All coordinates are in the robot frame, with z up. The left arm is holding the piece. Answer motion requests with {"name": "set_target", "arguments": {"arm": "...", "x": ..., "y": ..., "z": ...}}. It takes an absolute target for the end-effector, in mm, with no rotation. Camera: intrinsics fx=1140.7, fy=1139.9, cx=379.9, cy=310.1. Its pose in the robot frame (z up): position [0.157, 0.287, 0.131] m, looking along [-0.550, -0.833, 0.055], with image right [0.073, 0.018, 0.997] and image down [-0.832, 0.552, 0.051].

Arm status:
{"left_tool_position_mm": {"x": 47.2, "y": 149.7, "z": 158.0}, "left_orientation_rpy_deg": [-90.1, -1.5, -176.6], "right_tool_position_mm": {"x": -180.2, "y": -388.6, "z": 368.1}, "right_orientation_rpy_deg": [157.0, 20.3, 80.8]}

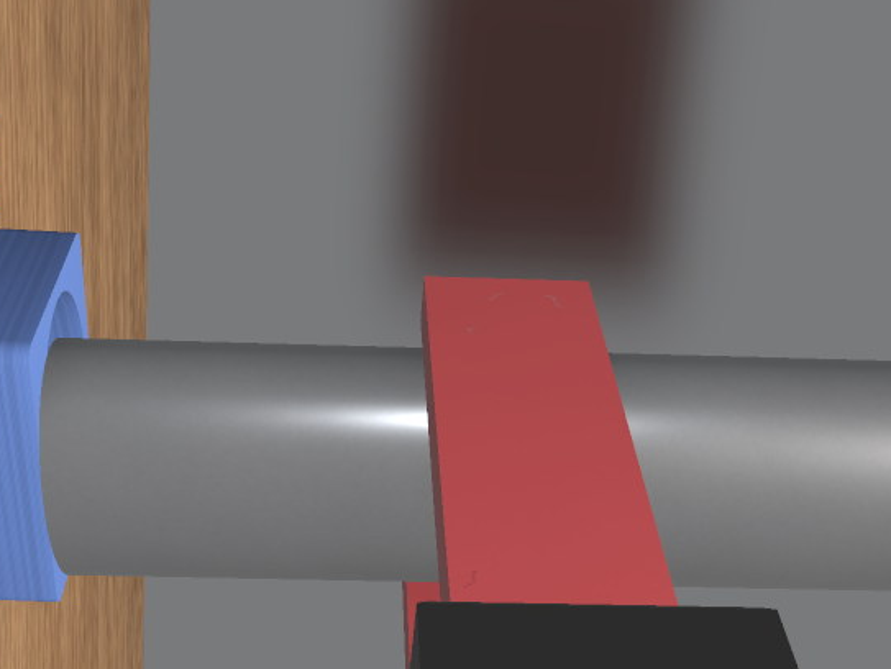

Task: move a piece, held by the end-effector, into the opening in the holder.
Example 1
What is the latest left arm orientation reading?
[-90.1, -1.5, -176.6]

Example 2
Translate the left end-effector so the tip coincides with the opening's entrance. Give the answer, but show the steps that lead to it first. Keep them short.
Now at {"x": 47.2, "y": 149.7, "z": 158.0}
Move by {"x": 2.8, "y": -6.2, "z": -0.7}
x: 47.2 + 2.8 = 50.0
y: 149.7 - 6.2 = 143.5
z: 158.0 - 0.7 = 157.3
Answer: {"name": "set_target", "arguments": {"arm": "left", "x": 50.0, "y": 143.5, "z": 157.3}}

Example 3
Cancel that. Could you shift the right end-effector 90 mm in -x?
{"name": "set_target", "arguments": {"arm": "right", "x": -270.2, "y": -388.6, "z": 368.1}}
